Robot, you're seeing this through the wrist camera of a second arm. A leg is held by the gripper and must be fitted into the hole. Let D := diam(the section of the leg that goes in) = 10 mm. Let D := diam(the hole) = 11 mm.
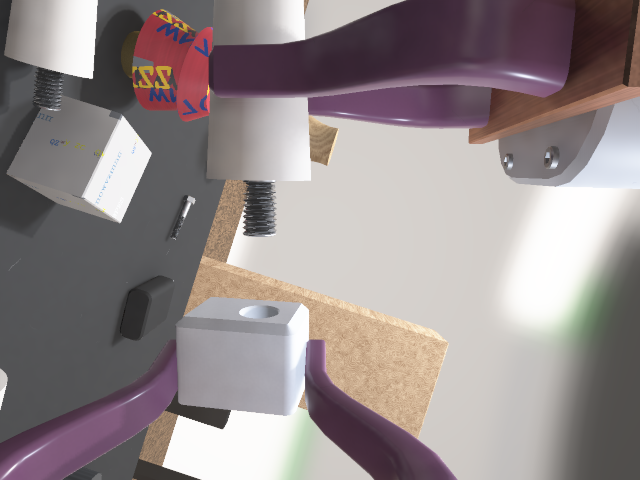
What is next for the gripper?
It's lined up and straight, so push it straight in.
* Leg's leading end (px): [259, 234]
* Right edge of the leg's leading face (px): [276, 234]
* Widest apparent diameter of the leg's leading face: 33 px
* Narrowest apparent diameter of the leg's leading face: 5 px
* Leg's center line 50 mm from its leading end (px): [259, 52]
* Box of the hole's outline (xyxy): [241, 305, 278, 317]
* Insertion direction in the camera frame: [-0.02, 0.99, 0.16]
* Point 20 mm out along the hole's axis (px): [259, 245]
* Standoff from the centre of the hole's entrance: 23.2 mm
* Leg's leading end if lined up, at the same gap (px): [259, 234]
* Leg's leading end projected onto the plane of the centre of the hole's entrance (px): [259, 311]
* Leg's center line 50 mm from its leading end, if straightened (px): [259, 52]
